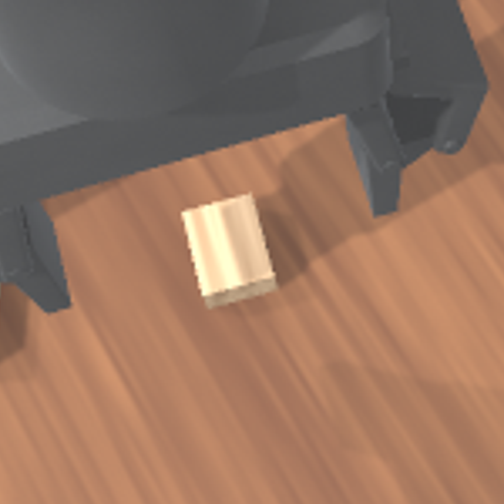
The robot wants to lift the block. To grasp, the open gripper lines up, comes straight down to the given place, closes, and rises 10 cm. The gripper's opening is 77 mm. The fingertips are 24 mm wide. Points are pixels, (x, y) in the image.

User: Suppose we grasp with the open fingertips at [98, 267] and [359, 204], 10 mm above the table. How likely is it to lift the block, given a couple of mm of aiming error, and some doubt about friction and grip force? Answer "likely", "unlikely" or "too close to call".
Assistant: too close to call
